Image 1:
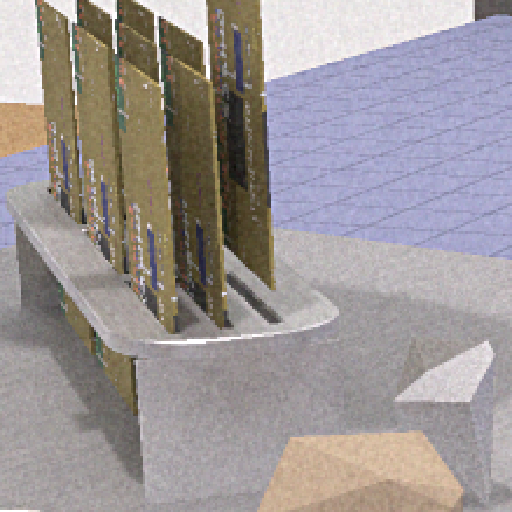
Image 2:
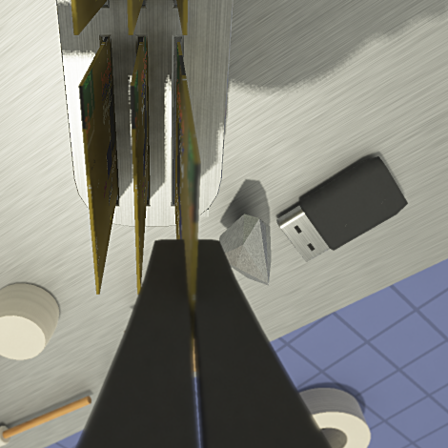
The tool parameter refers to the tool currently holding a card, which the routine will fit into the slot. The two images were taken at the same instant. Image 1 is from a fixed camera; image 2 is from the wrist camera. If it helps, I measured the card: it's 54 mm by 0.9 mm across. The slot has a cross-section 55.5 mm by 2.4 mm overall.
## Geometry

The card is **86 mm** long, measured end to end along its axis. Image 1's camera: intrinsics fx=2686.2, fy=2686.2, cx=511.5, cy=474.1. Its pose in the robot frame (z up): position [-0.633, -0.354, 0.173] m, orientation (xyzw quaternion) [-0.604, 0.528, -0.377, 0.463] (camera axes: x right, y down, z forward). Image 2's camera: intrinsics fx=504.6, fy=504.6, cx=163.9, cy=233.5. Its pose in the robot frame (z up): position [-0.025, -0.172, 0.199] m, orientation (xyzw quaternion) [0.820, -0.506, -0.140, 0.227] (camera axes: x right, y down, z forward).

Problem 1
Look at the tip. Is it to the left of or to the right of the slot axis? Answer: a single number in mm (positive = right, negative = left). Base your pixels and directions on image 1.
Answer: -0.1
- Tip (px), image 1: (246, 265)
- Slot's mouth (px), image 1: (249, 295)
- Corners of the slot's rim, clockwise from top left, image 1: (218, 271), (229, 270), (282, 322), (271, 323)
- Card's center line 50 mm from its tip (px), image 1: (234, 37)
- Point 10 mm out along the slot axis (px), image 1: (246, 251)
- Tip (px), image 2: (177, 133)
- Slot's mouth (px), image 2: (176, 128)
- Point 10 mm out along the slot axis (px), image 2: (177, 139)
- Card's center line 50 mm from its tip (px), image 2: (183, 211)
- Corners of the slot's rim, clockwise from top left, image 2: (173, 36), (182, 36), (179, 205), (172, 205)
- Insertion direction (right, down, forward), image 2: [0.00, -0.51, 0.86]
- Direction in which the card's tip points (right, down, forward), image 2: [-0.01, -0.52, 0.85]
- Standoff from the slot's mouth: 6.7 mm
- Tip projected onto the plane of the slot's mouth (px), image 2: (176, 126)
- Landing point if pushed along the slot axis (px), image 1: (248, 295)
